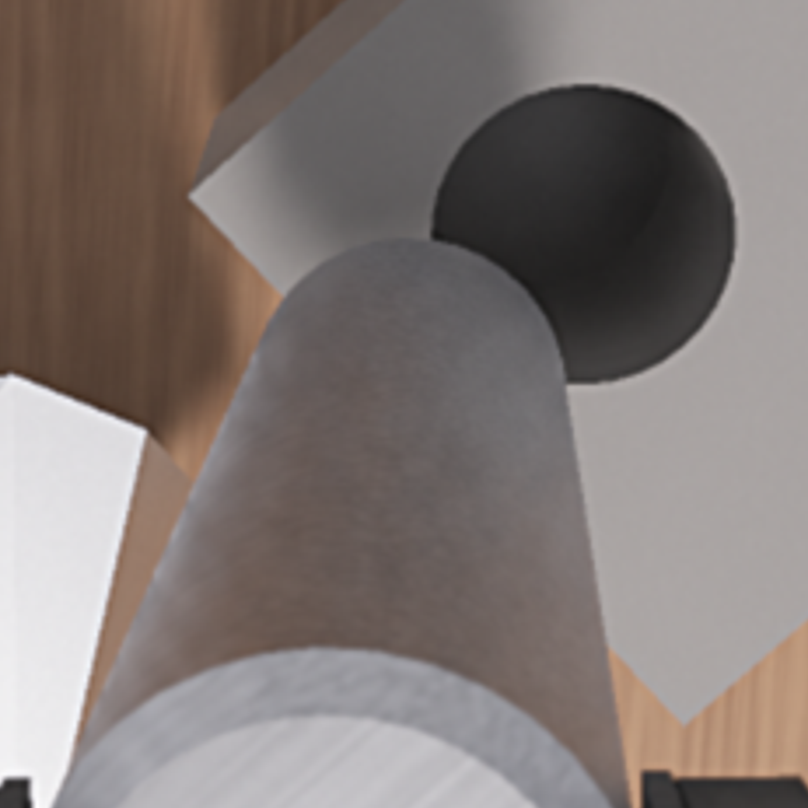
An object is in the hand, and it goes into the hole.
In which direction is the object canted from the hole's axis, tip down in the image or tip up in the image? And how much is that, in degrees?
Down, 2°
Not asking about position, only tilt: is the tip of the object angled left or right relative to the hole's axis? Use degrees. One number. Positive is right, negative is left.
3
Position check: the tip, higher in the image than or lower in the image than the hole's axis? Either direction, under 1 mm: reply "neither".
Lower
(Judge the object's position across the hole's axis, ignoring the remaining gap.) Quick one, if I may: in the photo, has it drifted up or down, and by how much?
Down, 10.5 mm
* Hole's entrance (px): (583, 236)
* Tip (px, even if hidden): (408, 388)
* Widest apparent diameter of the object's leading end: 262 px
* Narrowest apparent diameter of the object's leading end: 255 px
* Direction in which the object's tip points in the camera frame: [0.04, -0.12, 0.99]
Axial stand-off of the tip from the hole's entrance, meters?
Unclear when looking along the axis: about 0.0080 to 0.0300 m. A look from the side would settle it.
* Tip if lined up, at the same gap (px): (596, 261)
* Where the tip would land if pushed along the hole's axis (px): (404, 357)
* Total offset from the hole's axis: 0.0185 m
